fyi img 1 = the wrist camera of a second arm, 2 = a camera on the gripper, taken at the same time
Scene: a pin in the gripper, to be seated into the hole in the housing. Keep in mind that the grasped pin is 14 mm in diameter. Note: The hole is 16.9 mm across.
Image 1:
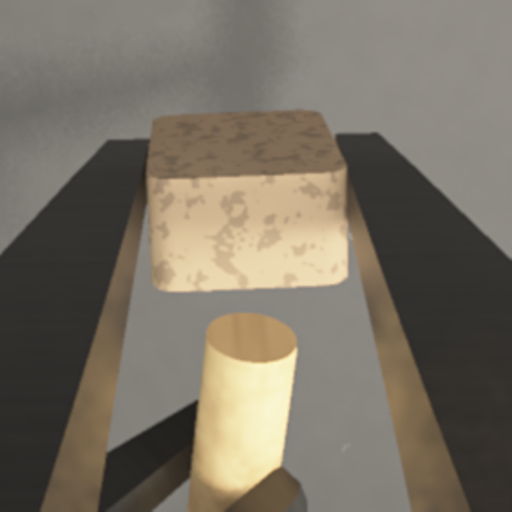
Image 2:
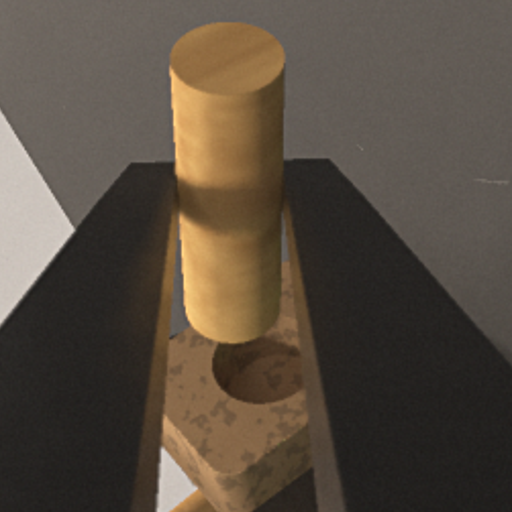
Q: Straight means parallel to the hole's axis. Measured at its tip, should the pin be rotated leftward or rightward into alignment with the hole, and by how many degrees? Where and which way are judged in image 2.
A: Rightward, 10°
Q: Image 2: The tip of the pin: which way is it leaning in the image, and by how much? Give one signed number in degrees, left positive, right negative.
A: 10°
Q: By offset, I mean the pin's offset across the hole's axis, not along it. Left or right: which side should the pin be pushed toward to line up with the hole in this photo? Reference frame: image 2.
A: right
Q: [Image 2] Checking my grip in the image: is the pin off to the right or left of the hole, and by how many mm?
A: Left, 2.5 mm
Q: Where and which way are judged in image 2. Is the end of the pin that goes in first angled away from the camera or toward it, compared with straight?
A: away
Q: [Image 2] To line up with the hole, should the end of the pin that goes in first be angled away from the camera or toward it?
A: toward
